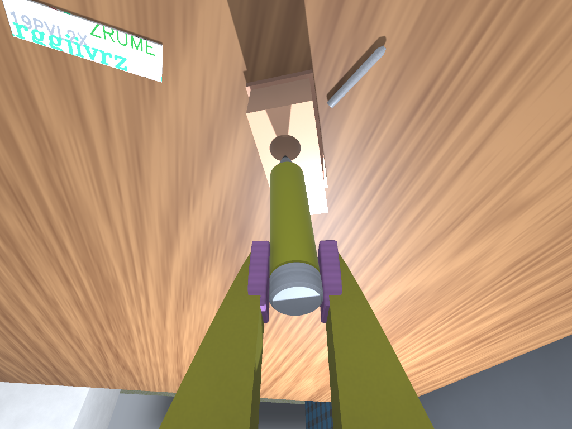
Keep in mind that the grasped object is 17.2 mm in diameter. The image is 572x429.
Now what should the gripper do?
Swing the grasped object's tail end 2° left and 7° to the far side, pivoting on its leading end. Shift the grasped object 4.0 mm to the near side. Then guide it straight in.
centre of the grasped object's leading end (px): [285, 156]
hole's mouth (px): [285, 148]
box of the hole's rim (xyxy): [269, 134, 300, 161]
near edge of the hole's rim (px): [285, 134]
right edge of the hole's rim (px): [300, 148]
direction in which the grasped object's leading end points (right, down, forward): [-0.04, -0.62, 0.78]
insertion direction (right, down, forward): [0.00, -0.72, 0.69]
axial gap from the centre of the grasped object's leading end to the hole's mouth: 2.1 mm
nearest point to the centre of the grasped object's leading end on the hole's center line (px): [285, 150]
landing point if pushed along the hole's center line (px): [285, 154]
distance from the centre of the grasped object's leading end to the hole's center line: 4.0 mm
